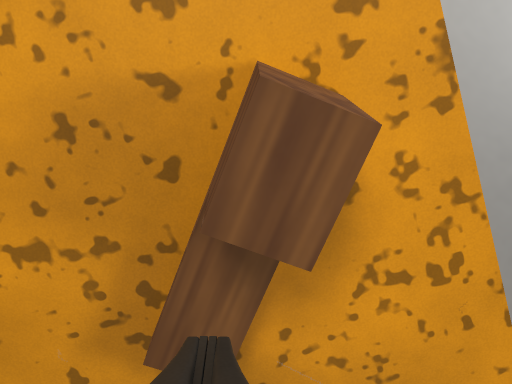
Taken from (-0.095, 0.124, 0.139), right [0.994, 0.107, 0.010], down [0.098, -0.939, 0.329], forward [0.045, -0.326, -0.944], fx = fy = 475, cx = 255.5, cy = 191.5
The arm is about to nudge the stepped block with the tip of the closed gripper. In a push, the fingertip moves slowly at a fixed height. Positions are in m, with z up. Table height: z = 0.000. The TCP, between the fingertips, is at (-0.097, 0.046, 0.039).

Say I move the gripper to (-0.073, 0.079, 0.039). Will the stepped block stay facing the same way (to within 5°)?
No.

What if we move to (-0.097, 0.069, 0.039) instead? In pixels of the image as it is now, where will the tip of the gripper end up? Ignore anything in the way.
(216, 269)
